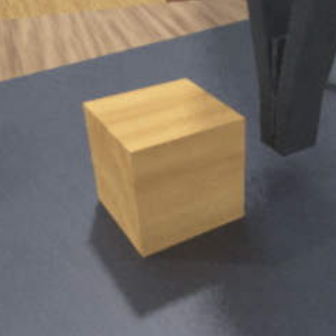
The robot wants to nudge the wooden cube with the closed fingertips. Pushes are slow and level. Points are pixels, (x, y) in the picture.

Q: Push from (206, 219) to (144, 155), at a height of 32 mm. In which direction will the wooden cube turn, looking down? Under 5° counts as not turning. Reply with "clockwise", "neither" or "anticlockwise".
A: clockwise
